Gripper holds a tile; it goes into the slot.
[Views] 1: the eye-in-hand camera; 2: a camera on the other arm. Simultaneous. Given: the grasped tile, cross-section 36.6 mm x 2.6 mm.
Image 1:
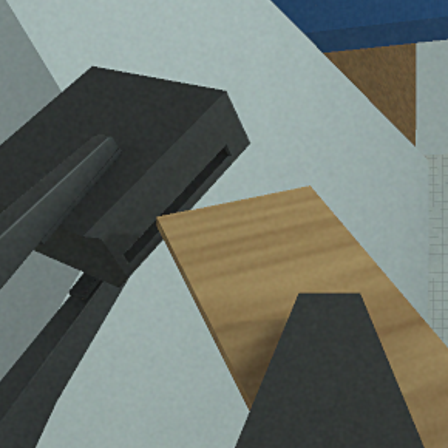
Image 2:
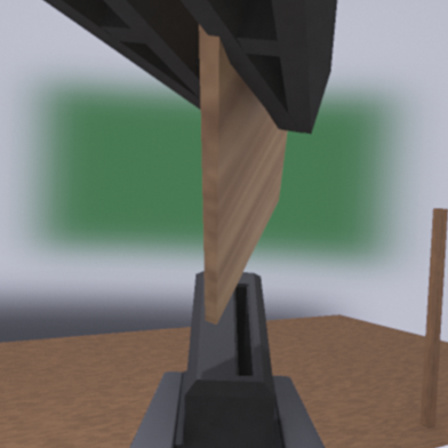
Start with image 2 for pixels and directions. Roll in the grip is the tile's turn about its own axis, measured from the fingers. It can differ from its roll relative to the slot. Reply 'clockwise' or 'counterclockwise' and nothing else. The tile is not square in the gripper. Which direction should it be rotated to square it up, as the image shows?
clockwise
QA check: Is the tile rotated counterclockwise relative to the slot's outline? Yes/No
No
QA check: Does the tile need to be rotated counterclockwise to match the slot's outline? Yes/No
Yes
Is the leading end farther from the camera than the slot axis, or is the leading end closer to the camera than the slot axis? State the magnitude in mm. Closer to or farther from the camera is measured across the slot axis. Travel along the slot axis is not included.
farther, 3.8 mm
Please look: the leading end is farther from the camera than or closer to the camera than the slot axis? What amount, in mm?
farther, 3.8 mm
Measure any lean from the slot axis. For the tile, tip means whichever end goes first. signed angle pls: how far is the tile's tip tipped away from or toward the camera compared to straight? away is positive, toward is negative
+29°
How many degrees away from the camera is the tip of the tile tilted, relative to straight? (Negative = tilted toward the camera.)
29°
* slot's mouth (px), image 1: (180, 203)
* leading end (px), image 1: (236, 205)
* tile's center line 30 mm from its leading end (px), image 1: (288, 282)
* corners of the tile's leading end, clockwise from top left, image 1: (156, 216), (309, 185), (309, 194), (156, 226)
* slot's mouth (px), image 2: (243, 324)
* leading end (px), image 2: (244, 256)
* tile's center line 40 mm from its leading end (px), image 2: (253, 121)
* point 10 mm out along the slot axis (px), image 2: (245, 284)
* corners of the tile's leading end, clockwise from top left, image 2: (268, 197), (278, 200), (216, 325), (205, 320)
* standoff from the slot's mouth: 15.1 mm
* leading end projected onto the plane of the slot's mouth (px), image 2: (241, 315)
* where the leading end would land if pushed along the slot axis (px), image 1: (190, 191)
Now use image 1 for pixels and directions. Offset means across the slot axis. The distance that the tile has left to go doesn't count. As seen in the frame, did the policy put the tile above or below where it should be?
Above
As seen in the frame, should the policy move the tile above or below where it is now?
Below
